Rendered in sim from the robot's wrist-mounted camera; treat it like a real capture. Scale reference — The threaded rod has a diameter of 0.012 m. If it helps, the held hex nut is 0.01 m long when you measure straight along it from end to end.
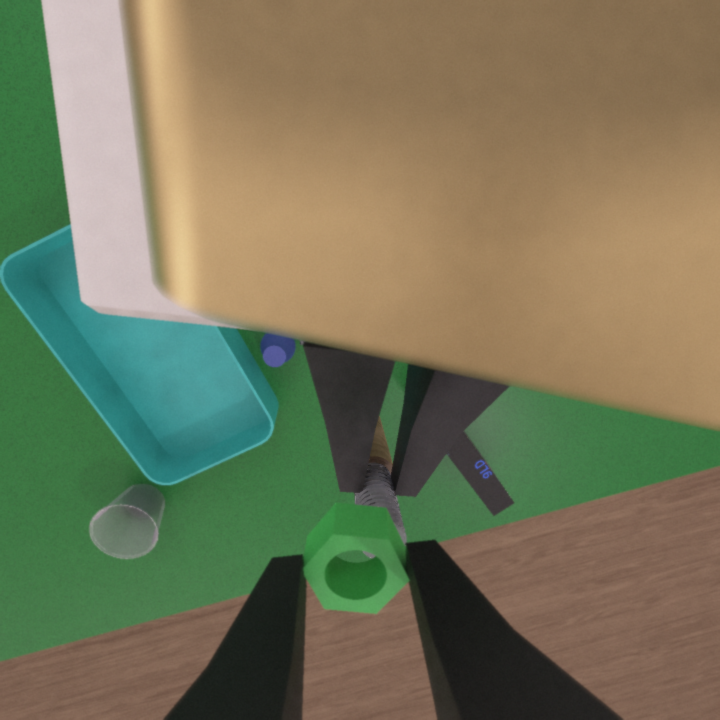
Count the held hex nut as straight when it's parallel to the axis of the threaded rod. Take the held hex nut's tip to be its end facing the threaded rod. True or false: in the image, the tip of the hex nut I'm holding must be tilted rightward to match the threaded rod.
False
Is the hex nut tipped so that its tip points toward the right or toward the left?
Its tip points toward the right.
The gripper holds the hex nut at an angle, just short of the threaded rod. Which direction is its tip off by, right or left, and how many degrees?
Right, 4 degrees
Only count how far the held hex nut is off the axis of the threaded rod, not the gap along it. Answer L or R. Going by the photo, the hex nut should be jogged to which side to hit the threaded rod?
R
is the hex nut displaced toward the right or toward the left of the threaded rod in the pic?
toward the left
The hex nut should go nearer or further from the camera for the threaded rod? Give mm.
Further, 6.8 mm.
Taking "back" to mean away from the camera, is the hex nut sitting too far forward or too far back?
too far forward
